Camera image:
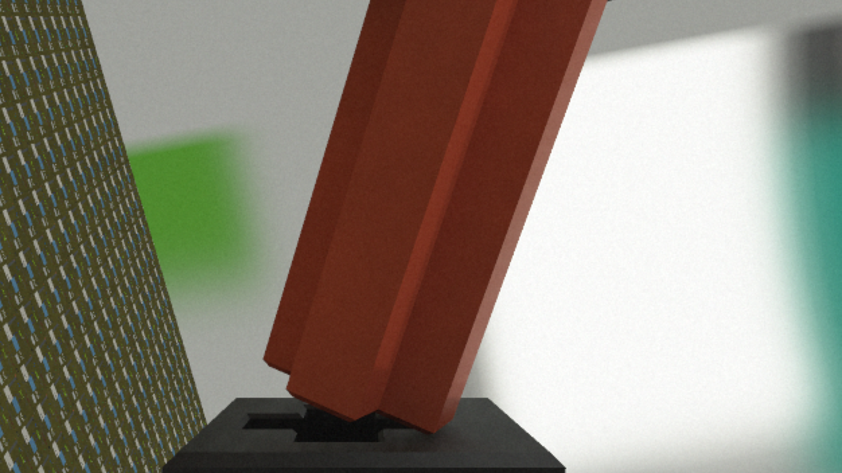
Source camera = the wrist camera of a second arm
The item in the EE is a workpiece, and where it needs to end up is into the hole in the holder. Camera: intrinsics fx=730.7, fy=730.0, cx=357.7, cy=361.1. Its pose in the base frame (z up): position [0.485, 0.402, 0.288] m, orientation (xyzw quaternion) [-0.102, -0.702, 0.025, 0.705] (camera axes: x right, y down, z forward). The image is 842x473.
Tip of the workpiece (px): (356, 395)
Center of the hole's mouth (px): (338, 420)
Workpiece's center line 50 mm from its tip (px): (464, 72)
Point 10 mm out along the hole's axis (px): (338, 359)
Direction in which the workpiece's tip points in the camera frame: [-0.31, 0.93, 0.22]
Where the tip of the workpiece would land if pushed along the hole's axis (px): (356, 424)
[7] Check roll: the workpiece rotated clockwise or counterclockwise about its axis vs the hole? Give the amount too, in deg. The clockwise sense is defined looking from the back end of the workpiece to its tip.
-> Clockwise, 21°
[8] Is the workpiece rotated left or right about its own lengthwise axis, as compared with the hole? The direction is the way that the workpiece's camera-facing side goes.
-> Left
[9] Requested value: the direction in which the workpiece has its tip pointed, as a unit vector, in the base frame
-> [-0.13, 0.87, -0.47]
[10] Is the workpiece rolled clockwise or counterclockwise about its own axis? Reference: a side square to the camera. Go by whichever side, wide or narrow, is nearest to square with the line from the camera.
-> Clockwise
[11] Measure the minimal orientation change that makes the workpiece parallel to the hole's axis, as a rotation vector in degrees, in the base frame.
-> [18, -1, -8]
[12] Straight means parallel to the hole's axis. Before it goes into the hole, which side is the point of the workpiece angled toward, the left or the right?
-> It's angled toward the left.
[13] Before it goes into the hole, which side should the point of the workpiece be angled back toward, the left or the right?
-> It should be angled back toward the right.
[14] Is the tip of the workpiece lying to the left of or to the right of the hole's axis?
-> Right
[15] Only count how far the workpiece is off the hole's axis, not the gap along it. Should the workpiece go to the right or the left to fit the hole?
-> It should go to the left.
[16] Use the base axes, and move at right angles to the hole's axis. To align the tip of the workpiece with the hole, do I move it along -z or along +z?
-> -z
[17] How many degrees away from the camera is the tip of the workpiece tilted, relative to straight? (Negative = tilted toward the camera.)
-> 8°
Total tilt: 19°
